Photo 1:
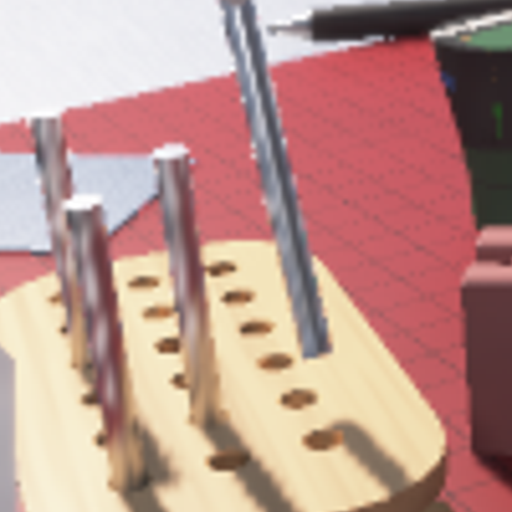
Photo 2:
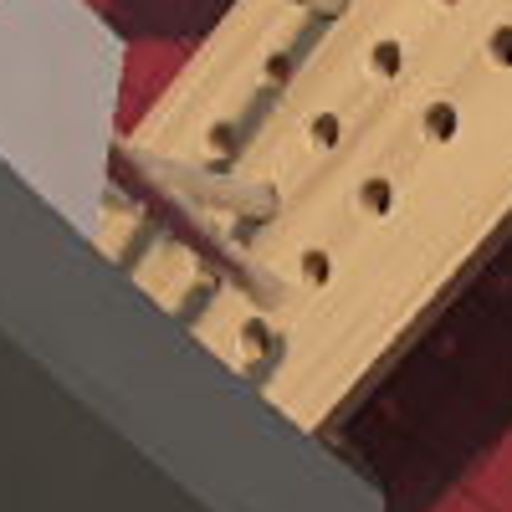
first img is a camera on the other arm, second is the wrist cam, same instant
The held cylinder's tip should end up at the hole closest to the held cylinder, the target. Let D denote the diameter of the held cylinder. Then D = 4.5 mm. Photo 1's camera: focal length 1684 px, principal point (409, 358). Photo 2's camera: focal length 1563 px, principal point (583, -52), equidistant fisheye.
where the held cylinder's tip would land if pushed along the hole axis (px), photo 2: (306, 302)
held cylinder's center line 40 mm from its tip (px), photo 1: (249, 60)
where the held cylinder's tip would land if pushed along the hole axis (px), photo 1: (323, 404)
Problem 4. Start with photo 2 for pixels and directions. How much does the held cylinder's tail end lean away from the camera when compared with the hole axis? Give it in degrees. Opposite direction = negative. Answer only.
-8
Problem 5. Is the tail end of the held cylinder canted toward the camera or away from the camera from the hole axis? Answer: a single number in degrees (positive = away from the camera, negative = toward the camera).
-8
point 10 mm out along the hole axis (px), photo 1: (291, 333)
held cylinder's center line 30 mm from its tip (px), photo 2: (148, 189)
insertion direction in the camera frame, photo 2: [0.47, 0.31, 0.83]
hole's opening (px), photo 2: (311, 270)
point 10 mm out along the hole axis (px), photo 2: (262, 258)
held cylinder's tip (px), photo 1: (317, 355)
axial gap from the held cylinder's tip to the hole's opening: 8 mm
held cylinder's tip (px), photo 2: (269, 294)
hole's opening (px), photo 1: (298, 398)
